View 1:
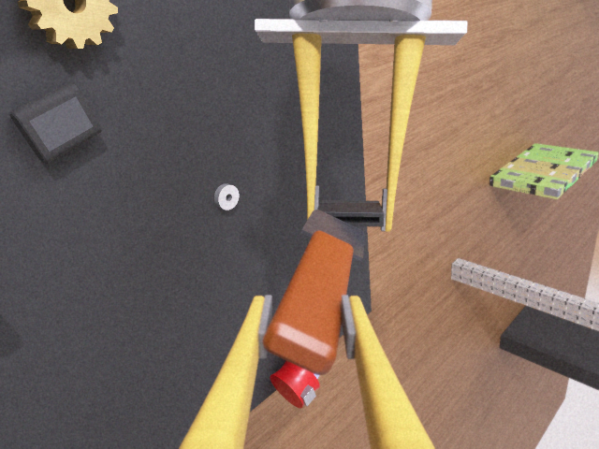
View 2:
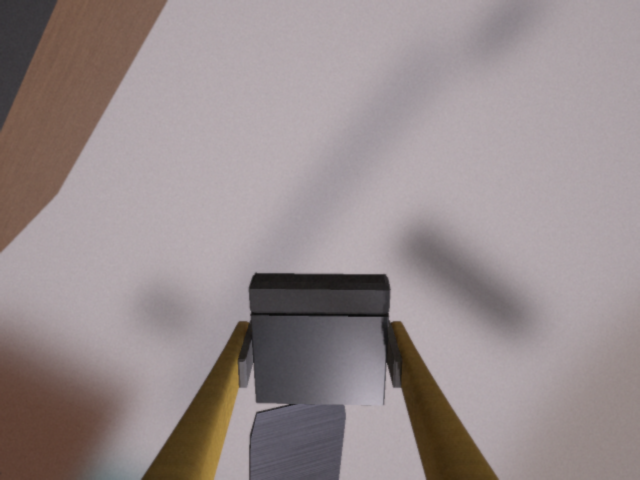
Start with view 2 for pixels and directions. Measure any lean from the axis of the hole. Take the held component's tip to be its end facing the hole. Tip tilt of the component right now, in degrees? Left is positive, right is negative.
-4°

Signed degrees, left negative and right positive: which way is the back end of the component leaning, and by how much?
-4°

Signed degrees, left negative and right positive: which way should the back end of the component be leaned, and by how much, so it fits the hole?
+4°

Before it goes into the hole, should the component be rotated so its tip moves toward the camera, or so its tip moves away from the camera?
It should be rotated so its tip moves away from the camera.

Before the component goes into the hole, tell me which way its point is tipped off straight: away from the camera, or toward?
Toward

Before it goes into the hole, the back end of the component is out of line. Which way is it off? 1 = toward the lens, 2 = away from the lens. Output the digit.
2

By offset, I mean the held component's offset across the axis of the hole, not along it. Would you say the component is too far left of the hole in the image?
Yes

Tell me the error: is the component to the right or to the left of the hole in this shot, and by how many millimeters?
To the left, 5 millimeters
